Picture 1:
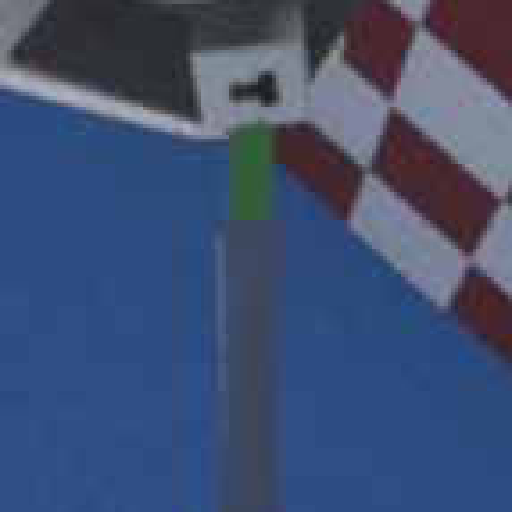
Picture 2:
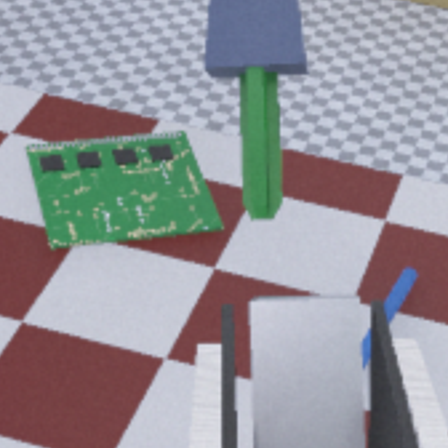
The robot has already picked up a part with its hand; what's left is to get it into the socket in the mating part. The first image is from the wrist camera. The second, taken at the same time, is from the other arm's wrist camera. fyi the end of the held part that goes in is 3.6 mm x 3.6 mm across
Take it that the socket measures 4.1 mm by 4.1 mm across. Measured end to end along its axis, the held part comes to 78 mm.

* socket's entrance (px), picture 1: (253, 90)
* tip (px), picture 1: (250, 127)
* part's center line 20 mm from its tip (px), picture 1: (249, 316)
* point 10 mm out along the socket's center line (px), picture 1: (260, 176)
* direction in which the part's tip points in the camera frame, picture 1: [0.03, -0.88, 0.48]
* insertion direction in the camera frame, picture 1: [-0.04, -0.88, 0.48]
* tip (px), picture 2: (261, 219)
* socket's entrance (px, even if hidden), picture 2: (302, 301)
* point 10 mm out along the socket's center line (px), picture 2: (299, 194)
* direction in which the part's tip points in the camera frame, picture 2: [0.03, 1.00, -0.01]
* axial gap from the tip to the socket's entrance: 0.0077 m
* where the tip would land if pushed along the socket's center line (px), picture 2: (263, 301)
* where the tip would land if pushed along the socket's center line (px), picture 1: (245, 61)
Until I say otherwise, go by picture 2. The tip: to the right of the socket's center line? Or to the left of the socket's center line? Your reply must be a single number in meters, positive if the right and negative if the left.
-0.0036
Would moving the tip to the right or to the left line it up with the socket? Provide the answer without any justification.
right
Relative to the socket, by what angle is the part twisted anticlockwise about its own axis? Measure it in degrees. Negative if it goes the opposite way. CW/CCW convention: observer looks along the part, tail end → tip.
-8
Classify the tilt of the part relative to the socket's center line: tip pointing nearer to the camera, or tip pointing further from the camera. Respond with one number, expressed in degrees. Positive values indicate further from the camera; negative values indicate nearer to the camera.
4
